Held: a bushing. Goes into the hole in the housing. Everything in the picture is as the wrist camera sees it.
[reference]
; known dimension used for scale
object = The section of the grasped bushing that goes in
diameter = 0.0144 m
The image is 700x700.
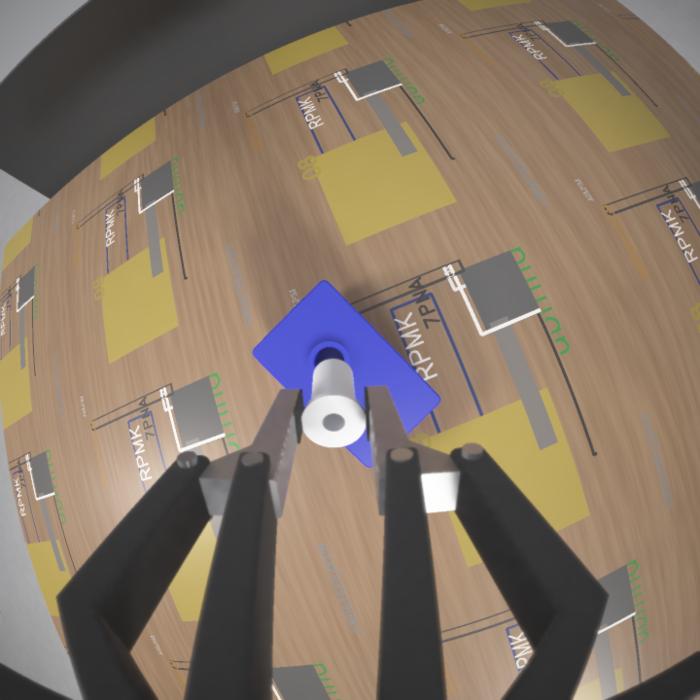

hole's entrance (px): [329, 362]
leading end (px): [333, 376]
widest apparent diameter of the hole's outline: 30 px
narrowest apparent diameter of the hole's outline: 30 px
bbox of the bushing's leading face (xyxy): [313, 359, 352, 393]
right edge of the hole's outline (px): [344, 362]
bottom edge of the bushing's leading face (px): [333, 393]
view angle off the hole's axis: 6°
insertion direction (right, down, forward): [-0.02, -0.06, 1.00]

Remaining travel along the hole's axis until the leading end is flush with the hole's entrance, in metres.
Hard to tell from nearly end-on: about 0.0390 to 0.0580 m. A look from the side would help.
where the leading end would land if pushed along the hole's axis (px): [335, 364]
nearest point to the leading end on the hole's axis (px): [324, 373]

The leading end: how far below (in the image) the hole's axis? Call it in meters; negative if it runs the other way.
+0.0010

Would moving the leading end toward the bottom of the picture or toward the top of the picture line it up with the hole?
up

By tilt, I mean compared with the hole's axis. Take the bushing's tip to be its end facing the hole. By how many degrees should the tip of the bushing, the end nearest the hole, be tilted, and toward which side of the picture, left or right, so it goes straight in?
2° to the right

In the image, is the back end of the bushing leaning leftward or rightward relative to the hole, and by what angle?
Rightward, 2°

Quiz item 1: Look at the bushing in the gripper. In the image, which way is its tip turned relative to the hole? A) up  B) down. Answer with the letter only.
A
